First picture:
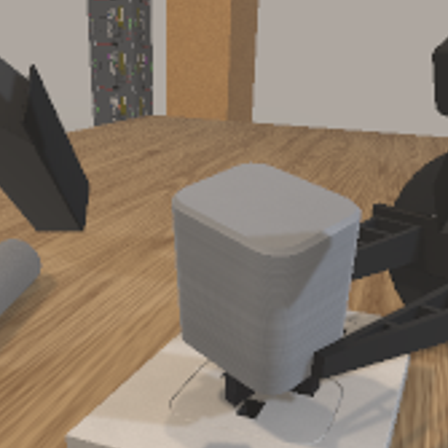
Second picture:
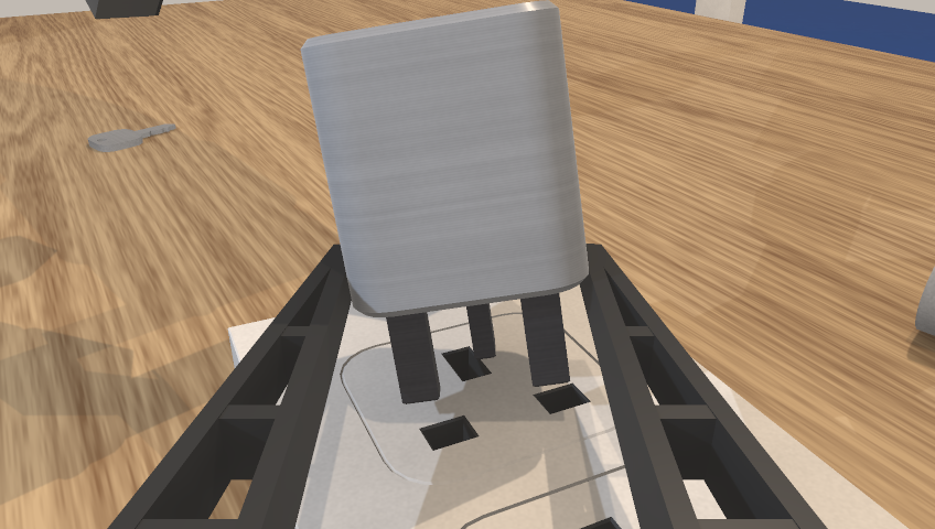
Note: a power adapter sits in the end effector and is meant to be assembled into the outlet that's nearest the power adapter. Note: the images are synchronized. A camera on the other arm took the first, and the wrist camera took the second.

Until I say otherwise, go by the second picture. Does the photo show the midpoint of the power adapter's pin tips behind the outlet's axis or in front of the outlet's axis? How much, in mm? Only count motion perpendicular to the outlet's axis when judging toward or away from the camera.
behind, 0.3 mm
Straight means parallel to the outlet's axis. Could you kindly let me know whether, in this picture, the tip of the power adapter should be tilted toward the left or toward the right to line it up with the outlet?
The tip should be tilted toward the left.
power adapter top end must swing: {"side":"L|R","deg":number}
{"side":"R","deg":9}
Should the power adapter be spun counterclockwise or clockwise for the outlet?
Counterclockwise
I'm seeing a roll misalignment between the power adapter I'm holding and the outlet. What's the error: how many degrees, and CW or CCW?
25° CW
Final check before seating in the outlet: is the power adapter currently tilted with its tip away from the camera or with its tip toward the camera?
It is tilted with its tip 12° toward the camera.
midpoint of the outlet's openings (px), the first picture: (259, 396)
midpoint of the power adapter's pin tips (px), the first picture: (258, 385)
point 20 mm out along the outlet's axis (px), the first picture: (263, 336)
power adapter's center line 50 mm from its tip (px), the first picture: (263, 239)
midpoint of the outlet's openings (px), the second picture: (483, 384)
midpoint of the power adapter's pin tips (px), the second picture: (485, 367)
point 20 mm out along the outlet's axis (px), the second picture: (484, 289)
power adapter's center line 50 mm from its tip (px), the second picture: (441, 88)
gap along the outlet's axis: 3.7 mm
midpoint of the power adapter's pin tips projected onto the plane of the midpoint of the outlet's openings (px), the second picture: (485, 383)
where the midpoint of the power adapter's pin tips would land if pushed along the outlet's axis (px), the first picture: (257, 395)
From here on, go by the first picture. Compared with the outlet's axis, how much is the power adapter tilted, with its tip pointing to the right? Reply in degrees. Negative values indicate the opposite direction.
1
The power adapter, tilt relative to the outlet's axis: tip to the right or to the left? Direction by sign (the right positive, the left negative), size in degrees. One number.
1
